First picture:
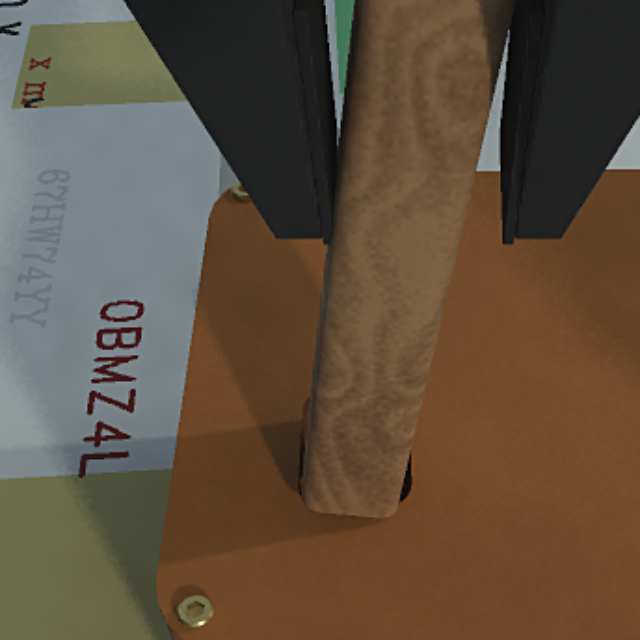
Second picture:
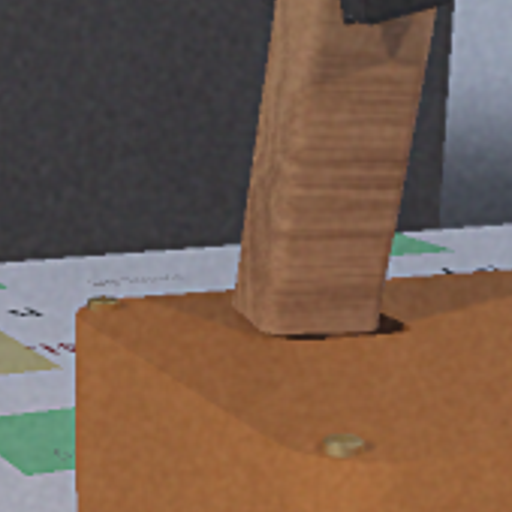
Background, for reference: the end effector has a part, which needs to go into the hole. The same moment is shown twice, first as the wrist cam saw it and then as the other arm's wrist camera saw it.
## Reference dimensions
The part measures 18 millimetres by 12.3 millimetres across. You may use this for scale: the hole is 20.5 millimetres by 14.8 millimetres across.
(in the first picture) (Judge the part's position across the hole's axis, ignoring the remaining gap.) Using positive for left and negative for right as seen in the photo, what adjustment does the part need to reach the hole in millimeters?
-1 mm
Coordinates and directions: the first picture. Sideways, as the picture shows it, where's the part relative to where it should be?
Too far left
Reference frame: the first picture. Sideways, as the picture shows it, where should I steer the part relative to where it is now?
Further right
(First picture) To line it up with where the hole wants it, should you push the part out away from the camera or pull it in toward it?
Push out
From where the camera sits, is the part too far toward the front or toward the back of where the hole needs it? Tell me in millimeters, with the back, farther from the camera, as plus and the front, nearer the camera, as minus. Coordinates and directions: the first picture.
-4 mm
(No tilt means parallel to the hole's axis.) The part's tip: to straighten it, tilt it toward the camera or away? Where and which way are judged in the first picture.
Away, by 2°.
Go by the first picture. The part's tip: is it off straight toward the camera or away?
Toward, by 2°.
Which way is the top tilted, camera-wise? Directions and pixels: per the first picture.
Away from the camera.
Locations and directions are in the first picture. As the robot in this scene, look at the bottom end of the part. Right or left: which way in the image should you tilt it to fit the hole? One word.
right
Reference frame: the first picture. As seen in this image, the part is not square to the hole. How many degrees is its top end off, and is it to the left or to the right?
10 degrees, to the right
